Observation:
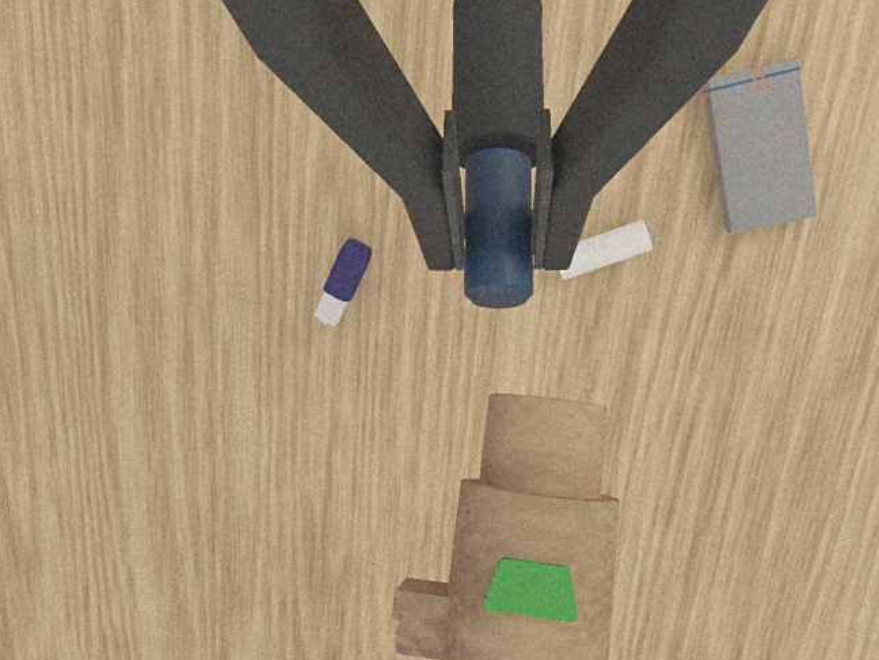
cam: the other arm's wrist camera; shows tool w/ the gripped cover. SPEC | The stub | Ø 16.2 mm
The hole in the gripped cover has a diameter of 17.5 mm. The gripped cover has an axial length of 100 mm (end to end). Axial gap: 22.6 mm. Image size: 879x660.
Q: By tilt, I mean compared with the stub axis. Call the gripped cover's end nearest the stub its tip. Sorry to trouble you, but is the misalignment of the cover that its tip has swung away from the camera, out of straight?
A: No
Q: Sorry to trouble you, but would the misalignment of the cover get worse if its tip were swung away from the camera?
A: No
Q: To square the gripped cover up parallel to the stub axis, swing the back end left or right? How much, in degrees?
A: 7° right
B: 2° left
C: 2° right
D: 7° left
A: A
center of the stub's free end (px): [498, 302]
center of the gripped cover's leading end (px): [547, 401]
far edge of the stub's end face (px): [499, 308]
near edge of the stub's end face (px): [497, 295]
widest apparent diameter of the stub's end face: 53 px
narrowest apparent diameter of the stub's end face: 13 px
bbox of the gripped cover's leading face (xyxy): [489, 393, 607, 408]
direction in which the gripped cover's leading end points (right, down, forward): [0.12, -0.97, 0.21]
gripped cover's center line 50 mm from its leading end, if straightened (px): [553, 652]
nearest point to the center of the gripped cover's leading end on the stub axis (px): [499, 401]
